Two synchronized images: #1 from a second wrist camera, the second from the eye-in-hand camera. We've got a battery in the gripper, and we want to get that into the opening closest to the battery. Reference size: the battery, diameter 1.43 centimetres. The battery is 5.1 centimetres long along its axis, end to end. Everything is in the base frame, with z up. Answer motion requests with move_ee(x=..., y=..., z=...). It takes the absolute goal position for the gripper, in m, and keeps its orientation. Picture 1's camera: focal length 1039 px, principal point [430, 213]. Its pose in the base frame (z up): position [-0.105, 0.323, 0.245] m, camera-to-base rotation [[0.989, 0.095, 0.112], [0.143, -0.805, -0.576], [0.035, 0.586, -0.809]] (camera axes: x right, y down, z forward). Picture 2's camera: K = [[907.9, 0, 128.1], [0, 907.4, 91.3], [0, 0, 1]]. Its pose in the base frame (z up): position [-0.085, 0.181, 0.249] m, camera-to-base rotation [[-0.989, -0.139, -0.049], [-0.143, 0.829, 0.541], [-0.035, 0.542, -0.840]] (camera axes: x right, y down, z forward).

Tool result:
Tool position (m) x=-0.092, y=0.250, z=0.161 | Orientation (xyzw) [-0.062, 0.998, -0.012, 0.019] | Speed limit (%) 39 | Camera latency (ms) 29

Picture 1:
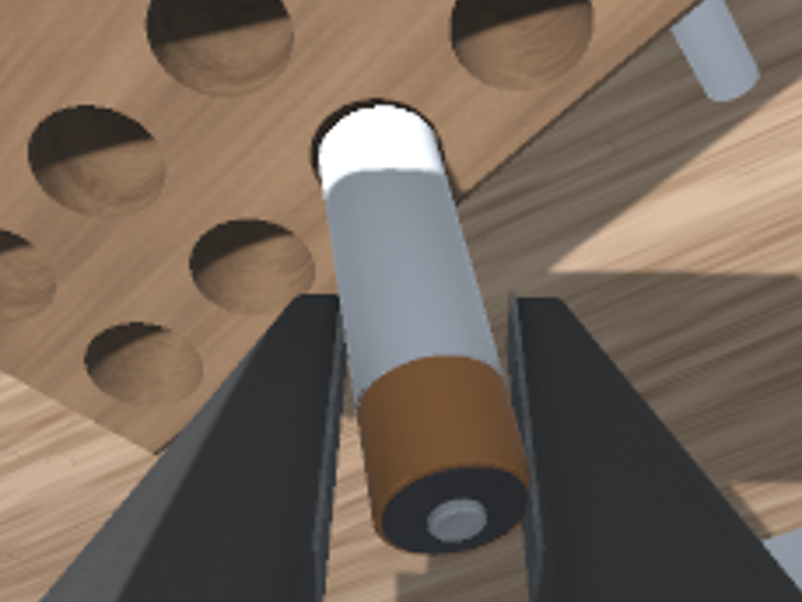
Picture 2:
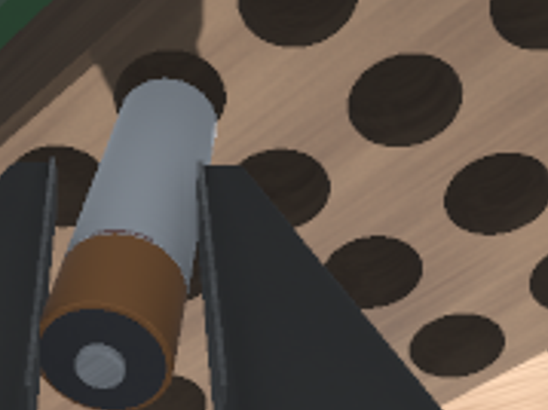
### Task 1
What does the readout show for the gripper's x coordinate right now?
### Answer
-0.092 m
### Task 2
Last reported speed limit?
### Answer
39%
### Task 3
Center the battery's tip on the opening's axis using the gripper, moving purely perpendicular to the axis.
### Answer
move_ee(x=-0.092, y=0.248, z=0.161)
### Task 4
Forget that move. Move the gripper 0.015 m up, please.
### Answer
move_ee(x=-0.092, y=0.250, z=0.176)
